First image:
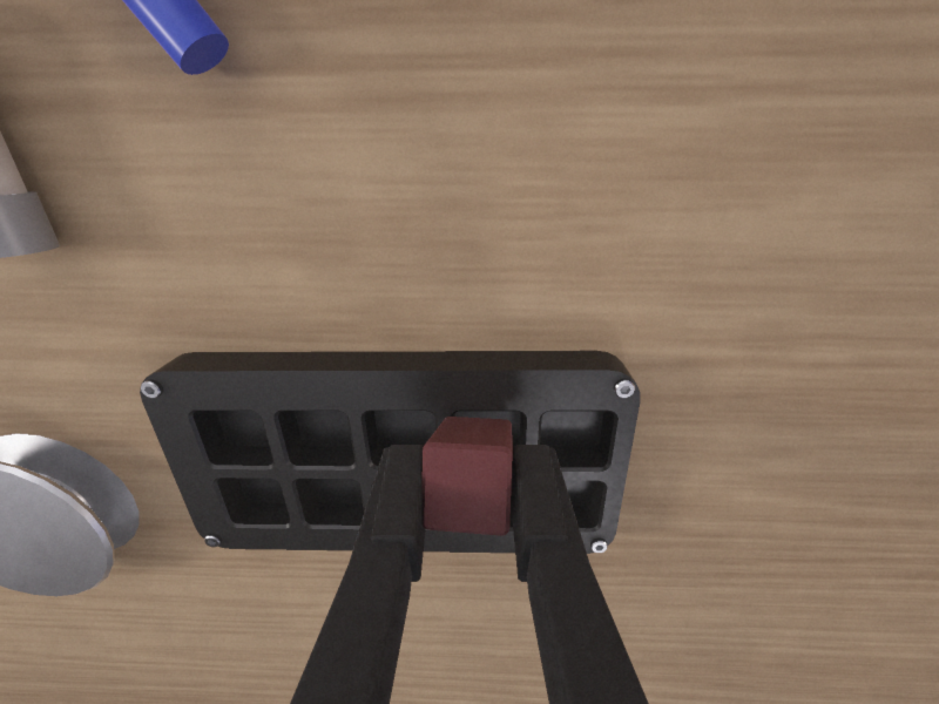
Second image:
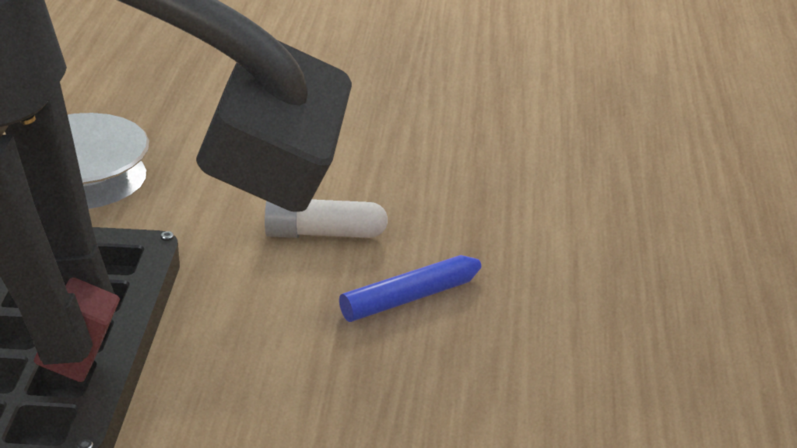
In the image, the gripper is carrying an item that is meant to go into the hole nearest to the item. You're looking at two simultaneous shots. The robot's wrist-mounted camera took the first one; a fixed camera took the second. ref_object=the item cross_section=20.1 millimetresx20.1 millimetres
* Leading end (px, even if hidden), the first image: [476, 451]
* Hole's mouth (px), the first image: [488, 441]
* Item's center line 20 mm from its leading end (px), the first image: [470, 474]
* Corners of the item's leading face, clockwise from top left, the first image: [447, 418], [508, 422], [506, 483], [445, 479]
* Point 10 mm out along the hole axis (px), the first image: [488, 464]
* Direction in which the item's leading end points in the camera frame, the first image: [0.10, -0.03, 0.99]
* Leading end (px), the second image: [64, 359]
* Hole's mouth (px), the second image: [60, 377]
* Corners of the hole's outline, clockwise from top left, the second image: [41, 358], [96, 361], [81, 396], [24, 393]
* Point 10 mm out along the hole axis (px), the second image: [57, 356]
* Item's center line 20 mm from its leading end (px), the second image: [80, 319]
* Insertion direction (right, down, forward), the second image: [-0.01, 0.85, 0.53]
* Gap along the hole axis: 6 mm
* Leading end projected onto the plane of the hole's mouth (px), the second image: [66, 371]
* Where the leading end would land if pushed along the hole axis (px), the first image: [477, 438]
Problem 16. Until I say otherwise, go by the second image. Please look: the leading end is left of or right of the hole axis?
Right
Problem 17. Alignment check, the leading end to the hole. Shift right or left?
Left
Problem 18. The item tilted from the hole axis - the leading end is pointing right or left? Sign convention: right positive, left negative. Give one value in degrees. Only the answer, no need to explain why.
-23.2
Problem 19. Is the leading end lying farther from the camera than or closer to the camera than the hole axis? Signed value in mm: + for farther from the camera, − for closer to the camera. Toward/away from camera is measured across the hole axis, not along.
3
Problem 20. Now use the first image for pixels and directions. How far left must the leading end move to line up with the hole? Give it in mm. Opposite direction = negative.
-3
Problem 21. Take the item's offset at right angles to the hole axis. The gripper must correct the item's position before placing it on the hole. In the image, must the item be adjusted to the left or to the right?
To the right
